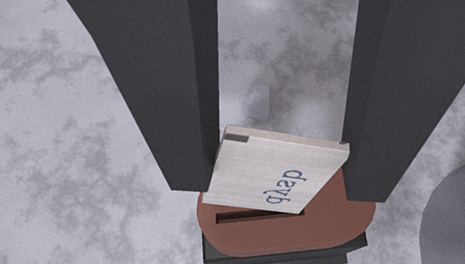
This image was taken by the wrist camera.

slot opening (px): (260, 213)
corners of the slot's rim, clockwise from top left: (215, 213), (303, 204), (305, 214), (216, 223)
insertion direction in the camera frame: [-0.05, 0.36, 0.93]
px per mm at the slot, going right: 3.6
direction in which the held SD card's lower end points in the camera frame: [-0.26, 0.52, 0.81]
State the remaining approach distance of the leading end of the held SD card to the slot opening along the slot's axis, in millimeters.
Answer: Can't tell exactly from nearly end-on: probably 8 to 21 mm. A side view would settle it.
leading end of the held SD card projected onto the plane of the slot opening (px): (250, 215)
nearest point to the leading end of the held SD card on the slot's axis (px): (262, 203)
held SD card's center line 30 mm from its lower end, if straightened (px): (253, 171)
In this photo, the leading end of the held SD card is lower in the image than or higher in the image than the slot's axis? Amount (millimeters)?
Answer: 0 mm
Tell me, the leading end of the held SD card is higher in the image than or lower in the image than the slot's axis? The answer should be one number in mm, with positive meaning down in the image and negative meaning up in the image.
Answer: 0
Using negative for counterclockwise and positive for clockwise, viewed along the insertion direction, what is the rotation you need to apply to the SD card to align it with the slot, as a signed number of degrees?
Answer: -8.5°
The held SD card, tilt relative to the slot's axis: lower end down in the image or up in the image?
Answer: down
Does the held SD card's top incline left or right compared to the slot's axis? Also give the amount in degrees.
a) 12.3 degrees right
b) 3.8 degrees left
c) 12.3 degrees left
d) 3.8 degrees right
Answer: a
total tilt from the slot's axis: 16.7 degrees
